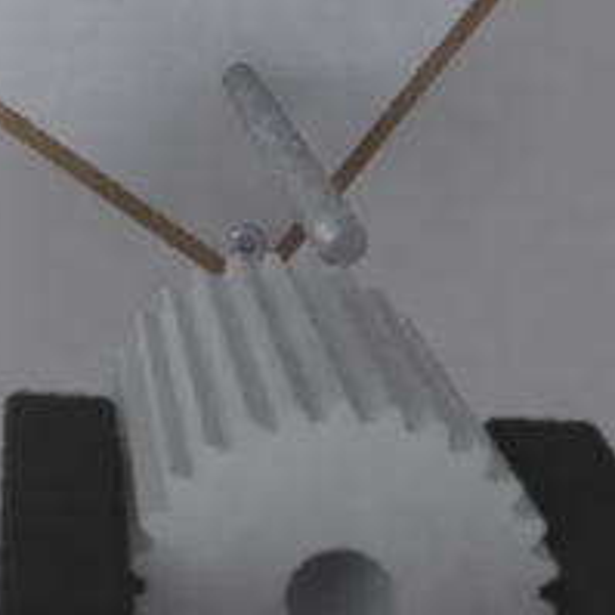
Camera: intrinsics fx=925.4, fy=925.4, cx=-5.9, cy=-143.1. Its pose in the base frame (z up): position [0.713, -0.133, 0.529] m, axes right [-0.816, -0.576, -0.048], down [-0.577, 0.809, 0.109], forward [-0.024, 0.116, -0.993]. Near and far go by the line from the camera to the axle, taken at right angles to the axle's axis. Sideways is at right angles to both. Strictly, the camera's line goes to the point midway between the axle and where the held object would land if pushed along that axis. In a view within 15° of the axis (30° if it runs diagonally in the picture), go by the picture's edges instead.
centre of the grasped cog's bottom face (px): (271, 407)
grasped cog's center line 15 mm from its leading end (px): (319, 540)
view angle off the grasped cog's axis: 38°
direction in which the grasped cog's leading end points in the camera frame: [0.05, -0.11, 0.99]
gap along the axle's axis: 2.33 cm
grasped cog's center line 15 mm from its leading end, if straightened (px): (319, 540)
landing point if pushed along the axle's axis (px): (223, 271)
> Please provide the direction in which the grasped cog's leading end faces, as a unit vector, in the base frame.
[0.00, 0.00, -1.00]
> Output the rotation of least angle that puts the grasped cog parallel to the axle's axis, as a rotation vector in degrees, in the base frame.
[0, 0, 0]
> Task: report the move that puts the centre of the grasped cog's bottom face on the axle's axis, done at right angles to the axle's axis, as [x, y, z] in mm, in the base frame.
[-9.6, -10.9, 0.0]
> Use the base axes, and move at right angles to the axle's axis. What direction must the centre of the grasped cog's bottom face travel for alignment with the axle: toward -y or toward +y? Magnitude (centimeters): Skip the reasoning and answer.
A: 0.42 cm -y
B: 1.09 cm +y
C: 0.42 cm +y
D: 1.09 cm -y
D
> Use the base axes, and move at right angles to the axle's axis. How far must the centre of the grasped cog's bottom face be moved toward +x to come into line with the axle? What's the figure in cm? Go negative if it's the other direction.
-0.96
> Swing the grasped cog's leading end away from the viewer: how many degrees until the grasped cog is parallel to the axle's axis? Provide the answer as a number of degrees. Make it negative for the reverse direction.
0
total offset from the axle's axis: 1.45 cm
